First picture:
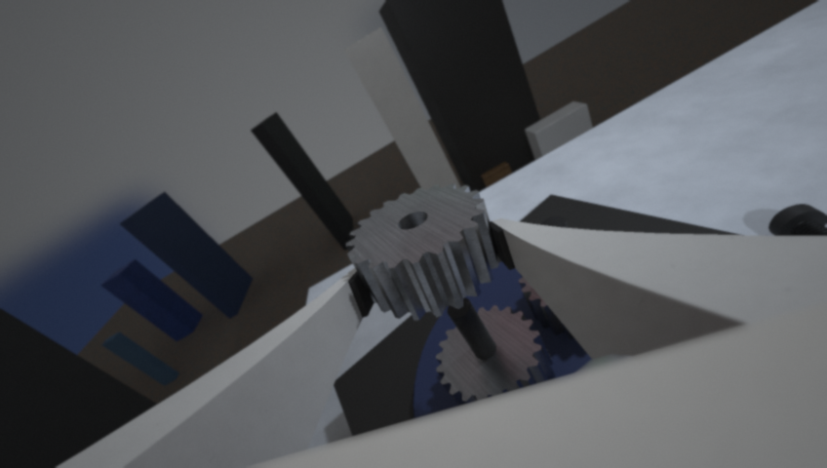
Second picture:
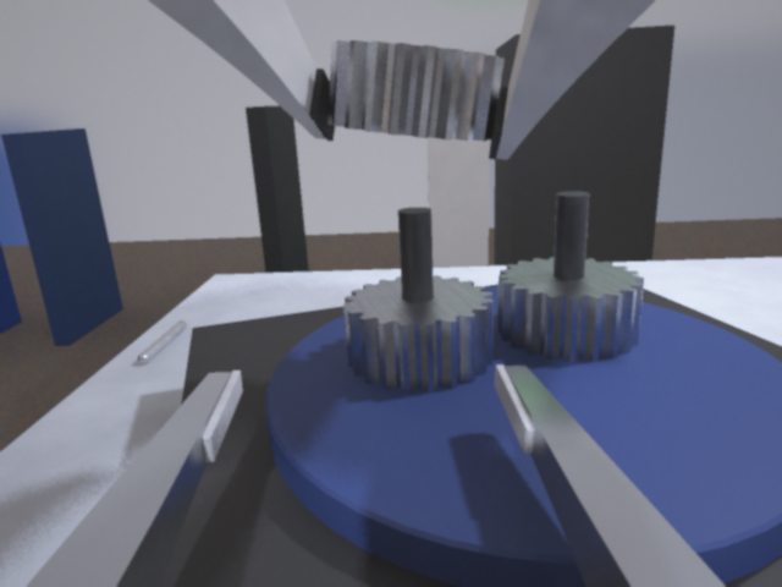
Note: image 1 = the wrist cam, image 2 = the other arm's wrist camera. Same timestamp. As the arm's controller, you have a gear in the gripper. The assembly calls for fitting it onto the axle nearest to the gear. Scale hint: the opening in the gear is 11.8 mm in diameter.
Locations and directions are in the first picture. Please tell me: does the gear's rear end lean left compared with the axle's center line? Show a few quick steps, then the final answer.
Bottom at (432, 268)
20 mm back along its center line: (416, 228)
If it were straight, that would be at (409, 231)
The difference has a component of 7.6 px right
At about 2.66 px/mm, that's 7.6 / 2.66 = 2.9 mm
Its rear end leans asin(2.9 / 20) = 8° that way, so its bottom points left
Final answer: No

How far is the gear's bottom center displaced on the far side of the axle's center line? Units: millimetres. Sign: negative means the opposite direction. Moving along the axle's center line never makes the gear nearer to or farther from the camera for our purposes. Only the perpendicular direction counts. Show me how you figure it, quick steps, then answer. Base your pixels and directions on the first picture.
The first picture: bottom at (432, 268), axle at (458, 307)
The second picture: bottom at (409, 130), axle at (414, 210)
Let g be the gap along the axis, d the offset away from the first picture's camera, and s the offset to the right in the first picture
s ≈ -0.7 mm
In the first picture it looks 18.4 mm out along the axis: 0.73 g + 0.68 d = 18.4
In the second picture it looks 25.6 mm out along the axis: 0.98 g + 0.18 d + 0.01 s = 25.6
Solving: g = 26.4 mm, d = -1.2 mm
Final answer: -1.2

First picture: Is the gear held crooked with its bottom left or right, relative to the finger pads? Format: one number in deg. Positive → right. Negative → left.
0
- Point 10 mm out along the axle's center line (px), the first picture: (449, 292)
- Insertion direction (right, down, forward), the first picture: [0.47, 0.74, 0.48]
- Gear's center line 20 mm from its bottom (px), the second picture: (416, 64)
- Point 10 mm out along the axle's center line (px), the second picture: (413, 180)
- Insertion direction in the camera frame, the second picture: [0.05, 0.95, 0.31]
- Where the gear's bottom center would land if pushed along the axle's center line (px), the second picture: (412, 210)
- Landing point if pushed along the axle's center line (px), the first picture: (458, 310)
